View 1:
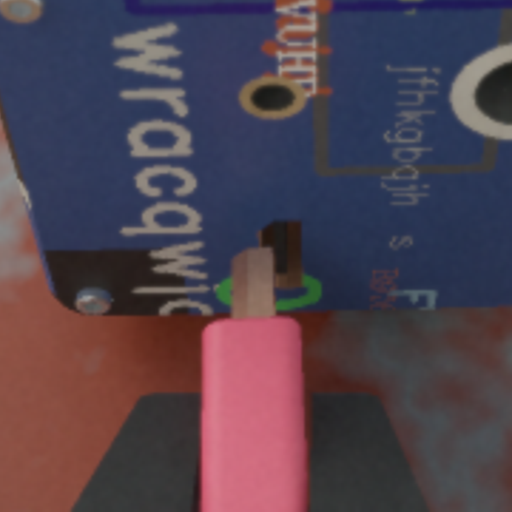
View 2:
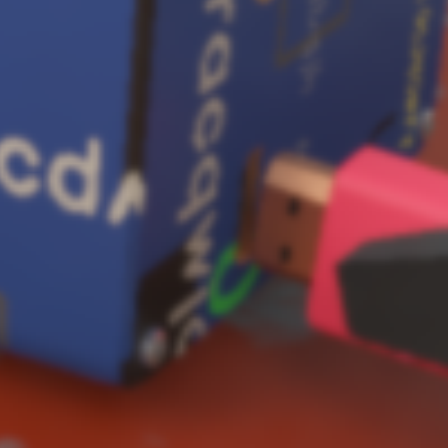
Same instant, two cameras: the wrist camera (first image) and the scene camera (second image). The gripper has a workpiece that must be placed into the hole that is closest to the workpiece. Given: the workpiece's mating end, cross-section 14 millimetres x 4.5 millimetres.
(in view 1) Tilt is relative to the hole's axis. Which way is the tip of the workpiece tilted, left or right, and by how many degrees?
Left, 2.2 degrees
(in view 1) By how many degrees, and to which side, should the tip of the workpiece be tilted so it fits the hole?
2.2° to the right
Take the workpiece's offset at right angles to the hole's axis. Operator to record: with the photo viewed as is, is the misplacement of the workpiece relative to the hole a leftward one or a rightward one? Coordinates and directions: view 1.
Leftward
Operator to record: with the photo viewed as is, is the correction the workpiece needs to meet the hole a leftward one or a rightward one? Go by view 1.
Rightward
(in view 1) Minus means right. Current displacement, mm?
3 mm
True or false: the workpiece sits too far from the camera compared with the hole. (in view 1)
False
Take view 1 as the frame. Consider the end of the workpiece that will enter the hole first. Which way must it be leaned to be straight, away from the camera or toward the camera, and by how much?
Away from the camera, 4.0°
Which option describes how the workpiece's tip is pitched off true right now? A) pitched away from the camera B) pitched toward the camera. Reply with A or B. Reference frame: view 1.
B
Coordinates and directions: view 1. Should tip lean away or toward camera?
away
